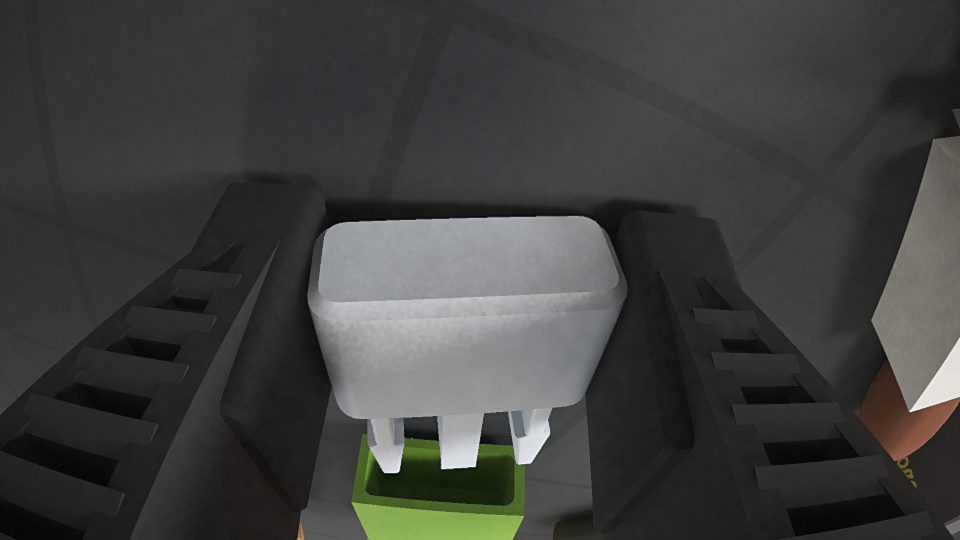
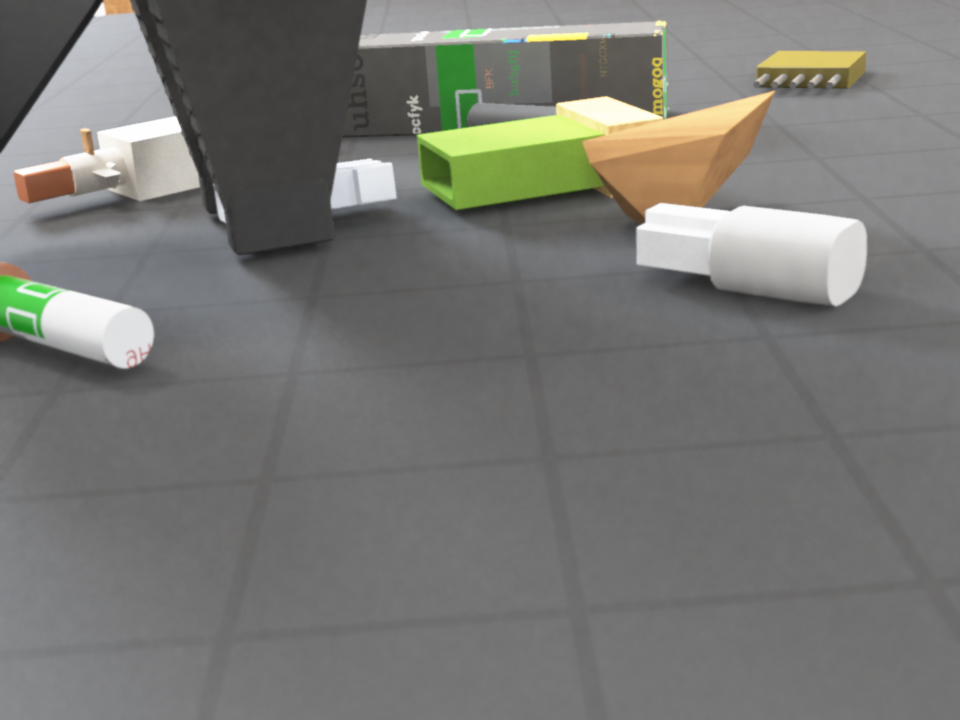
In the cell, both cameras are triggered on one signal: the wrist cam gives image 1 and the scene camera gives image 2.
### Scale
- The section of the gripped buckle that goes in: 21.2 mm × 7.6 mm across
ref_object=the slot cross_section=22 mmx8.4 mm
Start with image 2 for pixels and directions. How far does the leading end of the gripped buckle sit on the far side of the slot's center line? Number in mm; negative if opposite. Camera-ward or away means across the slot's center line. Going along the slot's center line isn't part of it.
2.0
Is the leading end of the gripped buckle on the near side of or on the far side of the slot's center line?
far side
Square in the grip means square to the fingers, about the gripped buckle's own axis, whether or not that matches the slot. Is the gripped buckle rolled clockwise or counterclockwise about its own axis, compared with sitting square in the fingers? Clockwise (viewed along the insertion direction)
counterclockwise
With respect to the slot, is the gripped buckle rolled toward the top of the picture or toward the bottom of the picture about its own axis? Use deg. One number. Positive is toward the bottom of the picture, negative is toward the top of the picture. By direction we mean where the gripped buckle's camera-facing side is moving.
-8.7
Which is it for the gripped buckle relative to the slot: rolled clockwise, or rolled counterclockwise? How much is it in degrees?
counterclockwise, 8.7°
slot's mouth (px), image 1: [440, 475]
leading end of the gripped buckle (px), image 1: [455, 442]
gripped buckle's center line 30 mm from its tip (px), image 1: [466, 292]
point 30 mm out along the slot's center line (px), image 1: [441, 367]
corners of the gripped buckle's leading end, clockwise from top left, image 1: [381, 420], [523, 411], [532, 463], [382, 473]
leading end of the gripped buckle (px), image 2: [382, 178]
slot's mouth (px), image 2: [435, 171]
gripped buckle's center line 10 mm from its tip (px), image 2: [337, 185]
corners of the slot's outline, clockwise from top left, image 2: [419, 142], [450, 162], [453, 201], [422, 179]
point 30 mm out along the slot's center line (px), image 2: [300, 191]
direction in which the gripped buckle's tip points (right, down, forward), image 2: [0.94, -0.18, 0.28]
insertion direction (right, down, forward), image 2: [0.94, -0.18, 0.28]
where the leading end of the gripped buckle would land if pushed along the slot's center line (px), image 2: [433, 171]
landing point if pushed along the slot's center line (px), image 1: [453, 473]
